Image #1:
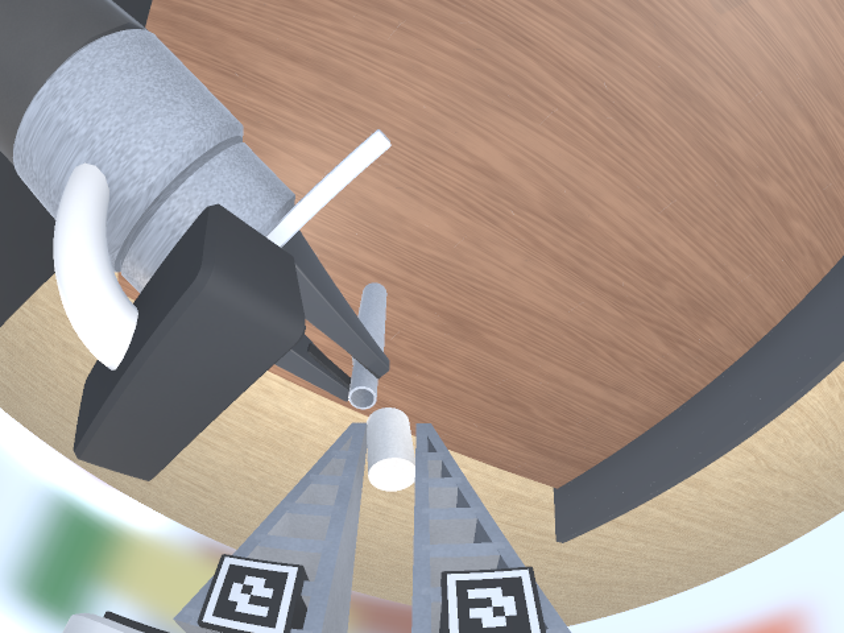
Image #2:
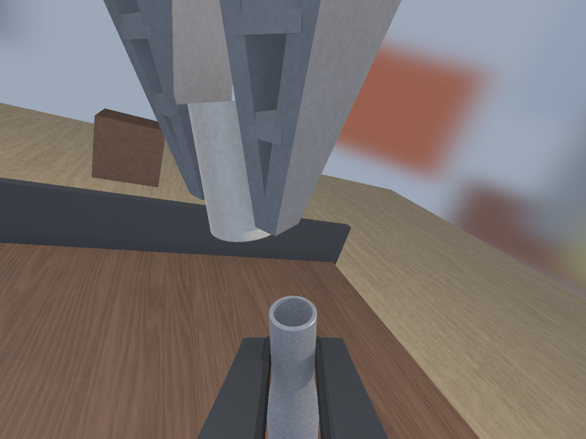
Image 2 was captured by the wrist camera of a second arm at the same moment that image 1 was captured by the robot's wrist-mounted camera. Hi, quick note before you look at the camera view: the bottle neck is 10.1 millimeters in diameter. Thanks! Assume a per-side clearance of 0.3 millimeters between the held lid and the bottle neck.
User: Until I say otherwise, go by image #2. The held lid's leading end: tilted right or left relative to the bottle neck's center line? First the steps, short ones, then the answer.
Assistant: Leading end at [246, 226]
20 mm back along its center line: [233, 117]
If it were straight, that would be at [238, 117]
The difference has a component of 5.8 px left
At about 6.16 px/mm, that's 5.8 / 6.16 = 0.9 mm
Its rear end leans asin(0.9 / 20) = 3° that way, so its leading end points right
=> Right
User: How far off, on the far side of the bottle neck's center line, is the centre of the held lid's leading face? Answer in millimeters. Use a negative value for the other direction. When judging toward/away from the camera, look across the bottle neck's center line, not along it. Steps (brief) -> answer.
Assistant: Image #2: leading end at [246, 226], bottle neck at [293, 311]
Image #1: leading end at [387, 423], bottle neck at [362, 398]
Let g be the gap along the axis, d the offset away from image #2's camera, and s the offset to the right in image #2
s ≈ -8.5 mm
In image #2 it looks 15.6 mm out along the axis: 0.72 g + 0.69 d + 0.07 s = 15.6
In image #1 it looks 8.7 mm across the axis (right is positive): 0.82 d - 0.58 s = 8.7
Solving: g = 18.1 mm, d = 4.6 mm
=> +4.6
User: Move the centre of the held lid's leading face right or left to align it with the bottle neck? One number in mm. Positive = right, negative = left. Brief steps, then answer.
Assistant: Leading end at [246, 226], bottle neck at [293, 311]
Gap along the axis ≈ 18.0 mm
Pushed straight on, it lands at [252, 298]
Its miss has a component of 39.8 px left
Scale that way ≈ 4.67 px/mm
Offset = 39.8 / 4.67 = 8.5 mm
=> +8.5
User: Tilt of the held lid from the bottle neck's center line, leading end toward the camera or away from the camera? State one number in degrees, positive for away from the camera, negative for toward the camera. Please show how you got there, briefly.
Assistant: If it were straight, the held lid would be seen about 63° from end-on
It's seen about 66° from end-on
Its rear end leans 66 - 63 = 3° away from the camera, so its leading end points toward the camera
=> -3
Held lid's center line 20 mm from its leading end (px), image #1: [392, 469]
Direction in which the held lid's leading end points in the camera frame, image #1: [-0.13, -0.42, 0.90]
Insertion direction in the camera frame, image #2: [0.00, 0.90, 0.44]
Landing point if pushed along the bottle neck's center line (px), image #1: [388, 391]
